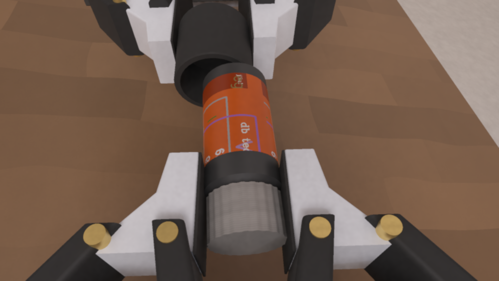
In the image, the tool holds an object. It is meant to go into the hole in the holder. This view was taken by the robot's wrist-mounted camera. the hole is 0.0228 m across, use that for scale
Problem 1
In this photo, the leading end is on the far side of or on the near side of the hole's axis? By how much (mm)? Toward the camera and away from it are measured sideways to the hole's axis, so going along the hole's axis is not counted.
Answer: Near side, 2.1 mm
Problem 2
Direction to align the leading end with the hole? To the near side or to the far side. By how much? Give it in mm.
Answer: Far side, 2.1 mm
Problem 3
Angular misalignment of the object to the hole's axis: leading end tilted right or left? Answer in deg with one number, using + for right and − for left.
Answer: -2
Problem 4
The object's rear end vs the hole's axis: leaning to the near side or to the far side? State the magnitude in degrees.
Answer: Far side, 1°
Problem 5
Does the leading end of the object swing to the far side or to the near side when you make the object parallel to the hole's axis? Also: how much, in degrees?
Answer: Far side, 1°
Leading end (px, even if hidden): (234, 81)
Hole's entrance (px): (214, 83)
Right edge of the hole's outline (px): (247, 83)
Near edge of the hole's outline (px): (212, 58)
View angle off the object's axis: 46°
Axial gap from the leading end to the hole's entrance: 1.2 mm
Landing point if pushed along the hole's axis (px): (234, 79)
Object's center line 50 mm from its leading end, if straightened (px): (240, 227)
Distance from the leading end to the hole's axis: 7.0 mm
